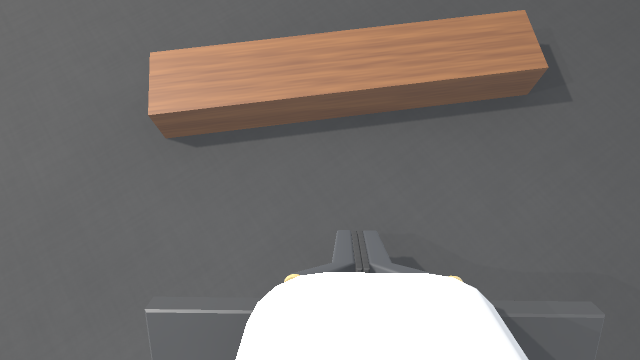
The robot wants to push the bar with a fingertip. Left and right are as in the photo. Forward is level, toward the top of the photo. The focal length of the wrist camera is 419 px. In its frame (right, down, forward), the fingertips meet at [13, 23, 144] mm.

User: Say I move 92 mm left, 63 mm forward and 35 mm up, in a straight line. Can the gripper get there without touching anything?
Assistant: Yes.

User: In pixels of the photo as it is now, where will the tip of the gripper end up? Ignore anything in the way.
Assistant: [74, 32]

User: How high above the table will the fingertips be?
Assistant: 48 mm

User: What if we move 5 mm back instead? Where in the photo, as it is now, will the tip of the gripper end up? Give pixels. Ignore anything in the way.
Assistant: [357, 259]

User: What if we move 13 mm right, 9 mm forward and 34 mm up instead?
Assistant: [409, 185]
